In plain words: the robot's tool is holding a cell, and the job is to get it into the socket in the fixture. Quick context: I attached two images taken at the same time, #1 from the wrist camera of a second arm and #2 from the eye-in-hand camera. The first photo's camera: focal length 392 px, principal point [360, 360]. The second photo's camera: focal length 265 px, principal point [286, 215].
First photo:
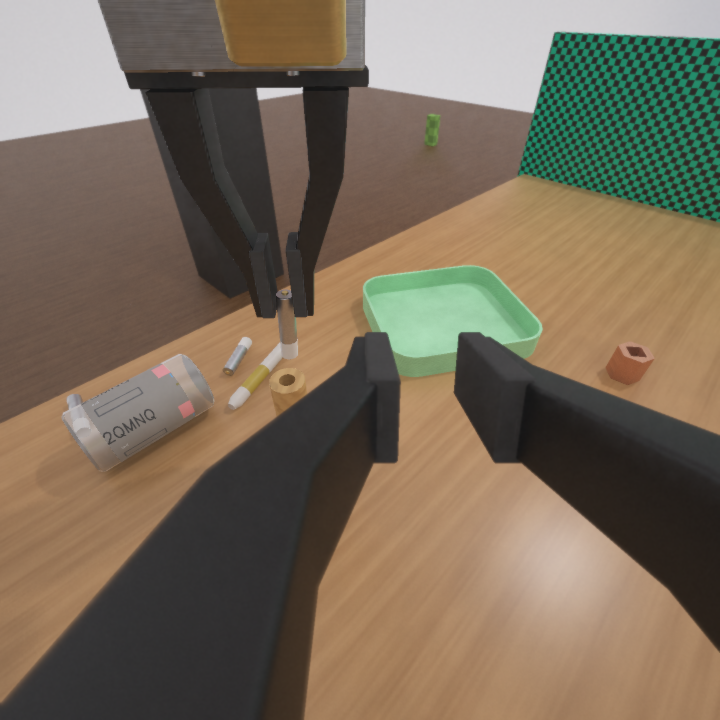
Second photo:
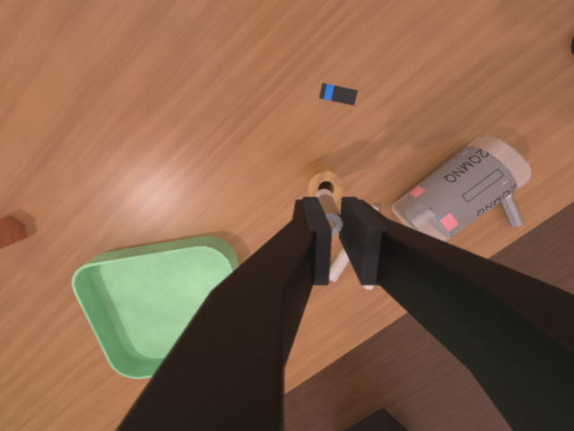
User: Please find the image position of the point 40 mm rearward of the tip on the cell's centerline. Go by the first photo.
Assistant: [285, 300]
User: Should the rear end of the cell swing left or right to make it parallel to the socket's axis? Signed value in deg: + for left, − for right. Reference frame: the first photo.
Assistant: +4
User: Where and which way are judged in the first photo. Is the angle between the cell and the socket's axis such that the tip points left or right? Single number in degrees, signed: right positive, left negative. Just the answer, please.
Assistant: -4
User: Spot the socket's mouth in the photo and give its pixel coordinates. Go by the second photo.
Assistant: [326, 189]
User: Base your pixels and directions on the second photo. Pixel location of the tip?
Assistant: [323, 197]
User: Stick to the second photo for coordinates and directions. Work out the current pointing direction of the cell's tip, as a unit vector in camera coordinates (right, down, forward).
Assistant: [0.06, -0.33, 0.94]
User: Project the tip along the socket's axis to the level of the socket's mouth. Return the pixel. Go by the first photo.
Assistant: [293, 379]
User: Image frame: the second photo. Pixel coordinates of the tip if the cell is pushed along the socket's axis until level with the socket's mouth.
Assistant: [319, 189]
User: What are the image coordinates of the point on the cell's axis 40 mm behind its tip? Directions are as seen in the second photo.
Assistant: [330, 221]
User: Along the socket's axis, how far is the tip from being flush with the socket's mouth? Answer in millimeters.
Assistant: 23 mm
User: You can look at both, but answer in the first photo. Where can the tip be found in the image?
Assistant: [289, 354]
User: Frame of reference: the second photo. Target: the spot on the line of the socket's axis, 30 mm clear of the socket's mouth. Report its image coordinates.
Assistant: [333, 200]
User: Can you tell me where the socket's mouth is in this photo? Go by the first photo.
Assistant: [287, 379]
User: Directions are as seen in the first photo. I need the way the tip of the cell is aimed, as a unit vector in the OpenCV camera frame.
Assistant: [-0.06, 0.75, 0.66]
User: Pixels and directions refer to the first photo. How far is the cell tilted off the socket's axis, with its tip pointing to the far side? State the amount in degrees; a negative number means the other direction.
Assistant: -1
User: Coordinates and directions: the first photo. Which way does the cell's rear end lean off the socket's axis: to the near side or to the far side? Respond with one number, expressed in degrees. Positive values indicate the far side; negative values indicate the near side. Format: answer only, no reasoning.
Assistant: +1
